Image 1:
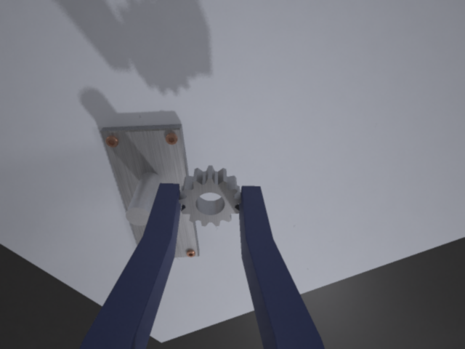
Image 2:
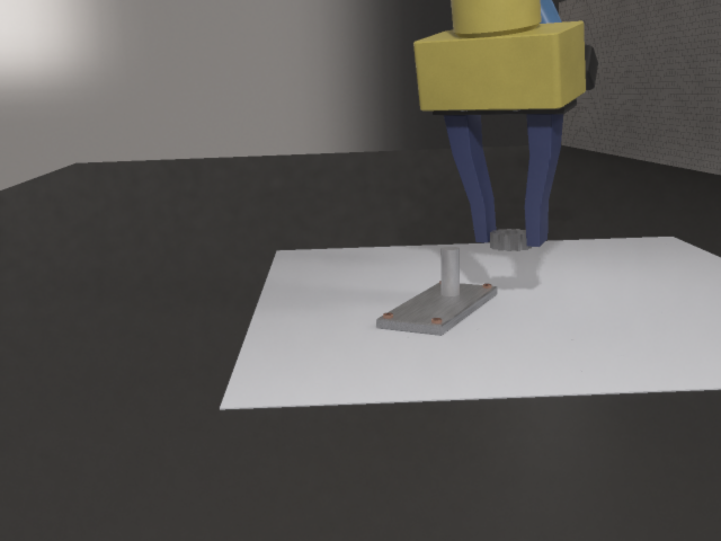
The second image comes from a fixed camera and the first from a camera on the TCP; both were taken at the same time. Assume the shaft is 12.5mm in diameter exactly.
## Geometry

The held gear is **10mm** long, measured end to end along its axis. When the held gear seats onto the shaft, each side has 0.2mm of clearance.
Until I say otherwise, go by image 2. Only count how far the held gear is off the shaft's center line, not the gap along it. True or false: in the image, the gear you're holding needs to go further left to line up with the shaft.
True
